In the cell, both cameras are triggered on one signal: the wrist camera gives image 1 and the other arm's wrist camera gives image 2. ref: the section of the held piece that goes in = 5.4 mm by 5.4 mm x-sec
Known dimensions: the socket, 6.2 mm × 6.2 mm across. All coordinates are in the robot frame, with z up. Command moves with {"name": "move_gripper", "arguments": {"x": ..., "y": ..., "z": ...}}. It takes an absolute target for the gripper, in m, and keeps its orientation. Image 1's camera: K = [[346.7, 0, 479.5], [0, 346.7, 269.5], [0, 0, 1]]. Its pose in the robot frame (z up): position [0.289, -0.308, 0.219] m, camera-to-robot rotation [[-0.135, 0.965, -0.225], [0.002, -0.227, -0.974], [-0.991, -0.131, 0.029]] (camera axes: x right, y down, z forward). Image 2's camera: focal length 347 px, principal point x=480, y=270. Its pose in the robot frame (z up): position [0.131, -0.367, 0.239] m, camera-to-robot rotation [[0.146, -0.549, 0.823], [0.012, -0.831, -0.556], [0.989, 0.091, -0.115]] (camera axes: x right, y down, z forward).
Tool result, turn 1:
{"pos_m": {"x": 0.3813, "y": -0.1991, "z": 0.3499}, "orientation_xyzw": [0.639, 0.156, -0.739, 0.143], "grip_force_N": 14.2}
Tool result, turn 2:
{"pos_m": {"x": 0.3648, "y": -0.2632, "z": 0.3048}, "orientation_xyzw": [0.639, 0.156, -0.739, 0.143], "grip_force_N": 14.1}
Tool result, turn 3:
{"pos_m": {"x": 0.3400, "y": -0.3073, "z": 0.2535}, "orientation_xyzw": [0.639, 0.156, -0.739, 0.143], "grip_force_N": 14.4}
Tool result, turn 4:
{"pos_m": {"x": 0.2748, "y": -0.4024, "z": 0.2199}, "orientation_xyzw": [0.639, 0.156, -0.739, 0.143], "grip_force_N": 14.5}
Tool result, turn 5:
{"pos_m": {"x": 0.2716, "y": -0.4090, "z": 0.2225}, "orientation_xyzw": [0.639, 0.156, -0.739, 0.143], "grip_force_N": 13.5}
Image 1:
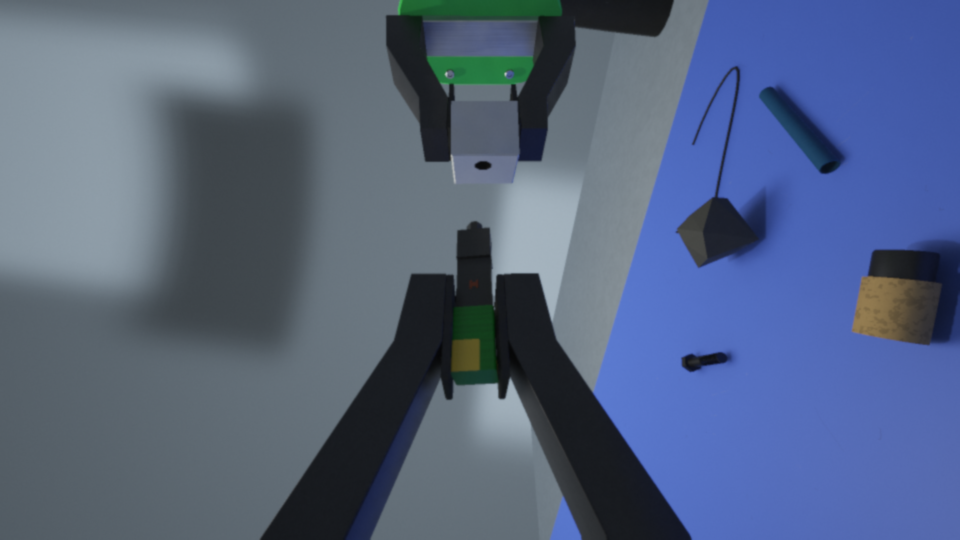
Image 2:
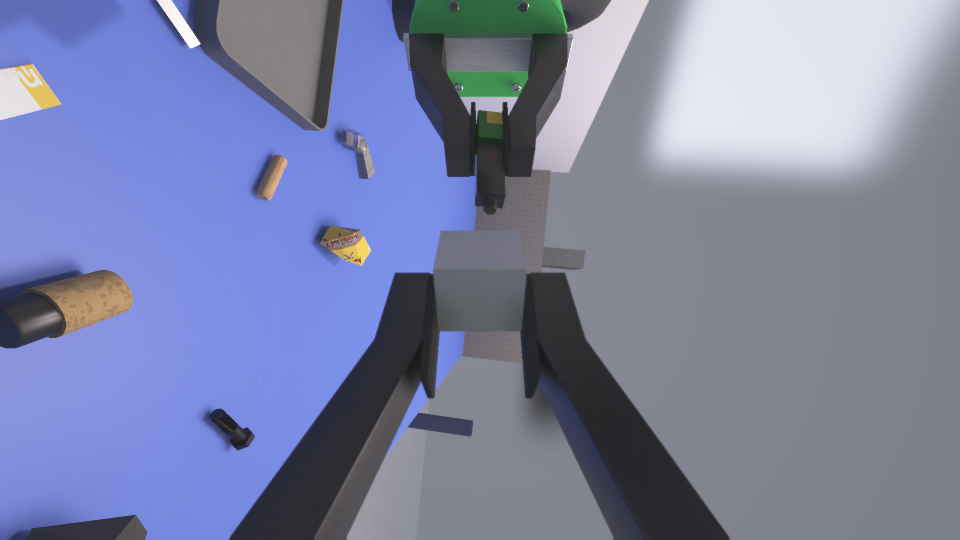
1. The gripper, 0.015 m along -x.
{"name": "move_gripper", "arguments": {"x": 0.2566, "y": -0.4090, "z": 0.2225}}
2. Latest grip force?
13.5 N
